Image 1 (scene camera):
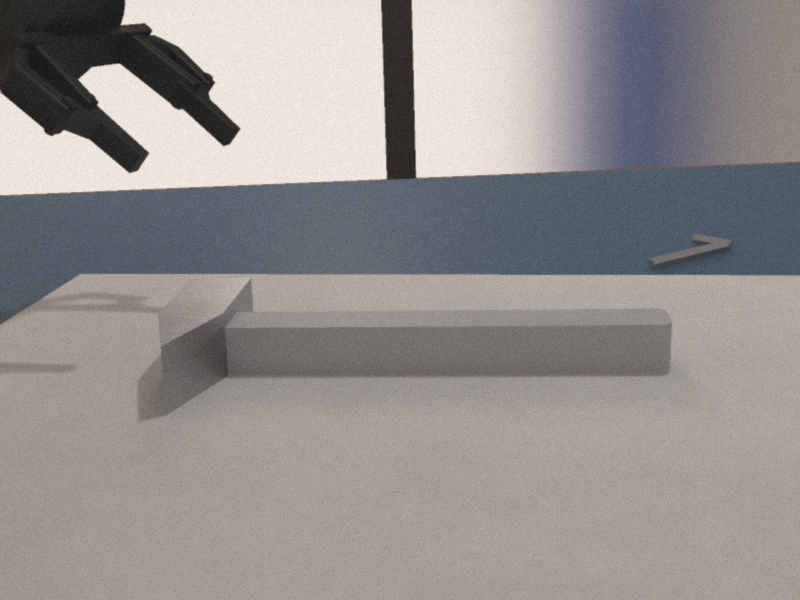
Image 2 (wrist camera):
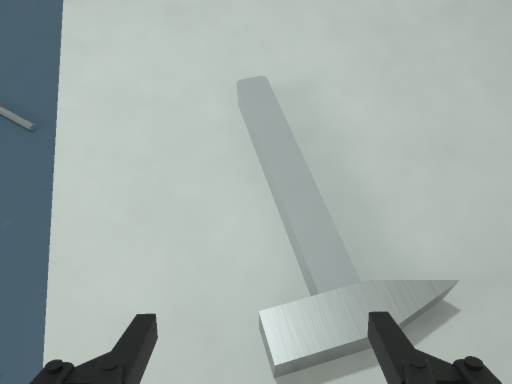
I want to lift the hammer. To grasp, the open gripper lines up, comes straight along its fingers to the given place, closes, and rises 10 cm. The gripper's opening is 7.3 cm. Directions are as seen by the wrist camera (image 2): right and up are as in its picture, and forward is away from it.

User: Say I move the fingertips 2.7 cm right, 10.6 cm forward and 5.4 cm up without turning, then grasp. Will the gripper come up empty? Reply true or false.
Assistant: true
